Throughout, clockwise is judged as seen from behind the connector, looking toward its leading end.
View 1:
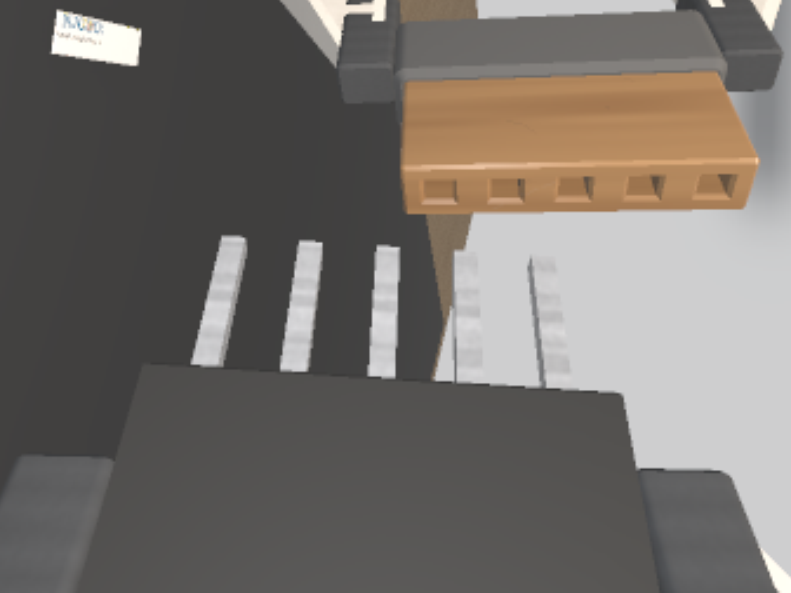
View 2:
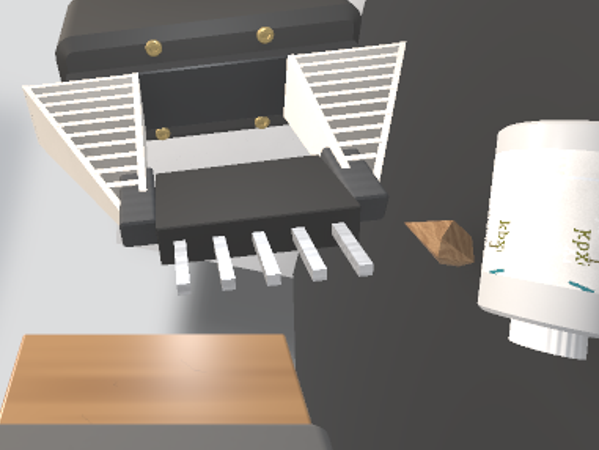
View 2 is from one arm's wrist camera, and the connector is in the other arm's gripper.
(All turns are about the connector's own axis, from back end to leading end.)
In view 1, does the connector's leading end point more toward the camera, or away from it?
Away

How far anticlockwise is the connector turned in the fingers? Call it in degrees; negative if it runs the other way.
-1
